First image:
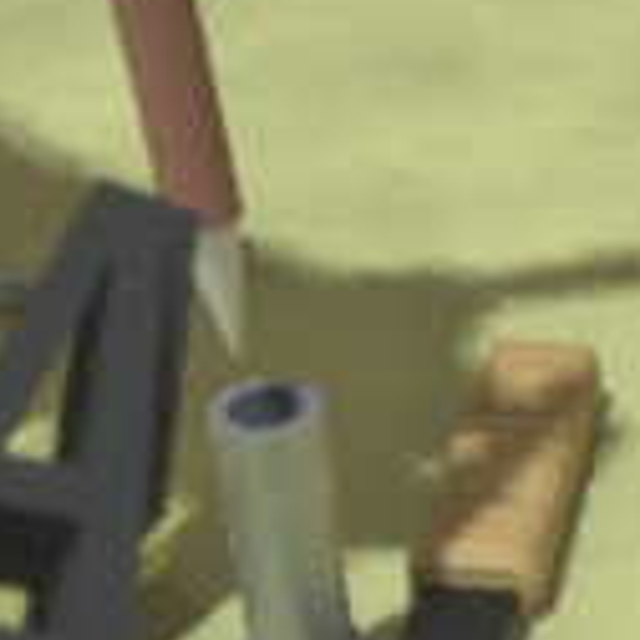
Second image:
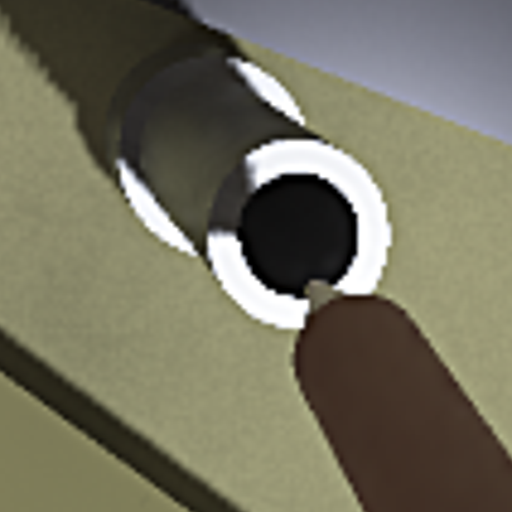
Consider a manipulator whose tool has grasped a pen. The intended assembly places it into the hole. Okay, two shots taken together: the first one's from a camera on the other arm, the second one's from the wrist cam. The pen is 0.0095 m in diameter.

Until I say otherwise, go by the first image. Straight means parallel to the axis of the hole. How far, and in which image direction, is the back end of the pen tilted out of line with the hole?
3.8° to the left
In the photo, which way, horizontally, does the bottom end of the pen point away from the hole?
Right
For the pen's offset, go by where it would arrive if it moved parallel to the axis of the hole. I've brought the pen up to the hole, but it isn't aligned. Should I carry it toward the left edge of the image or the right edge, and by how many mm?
The right edge, 2.5 mm
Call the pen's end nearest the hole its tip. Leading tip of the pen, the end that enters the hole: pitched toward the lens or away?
Toward the lens
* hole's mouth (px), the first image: [265, 407]
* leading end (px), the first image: [238, 356]
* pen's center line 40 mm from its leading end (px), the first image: [165, 51]
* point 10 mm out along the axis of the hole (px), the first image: [255, 340]
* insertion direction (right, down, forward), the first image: [0.02, 0.82, 0.58]
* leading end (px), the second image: [314, 285]
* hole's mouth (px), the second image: [299, 235]
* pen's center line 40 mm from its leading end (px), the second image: [418, 456]
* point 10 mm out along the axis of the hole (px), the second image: [324, 259]
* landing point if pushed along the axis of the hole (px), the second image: [295, 266]
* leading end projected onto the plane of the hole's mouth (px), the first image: [246, 408]
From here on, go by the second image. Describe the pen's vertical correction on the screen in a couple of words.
Move it up
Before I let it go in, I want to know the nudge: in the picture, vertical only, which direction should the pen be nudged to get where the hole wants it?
Up
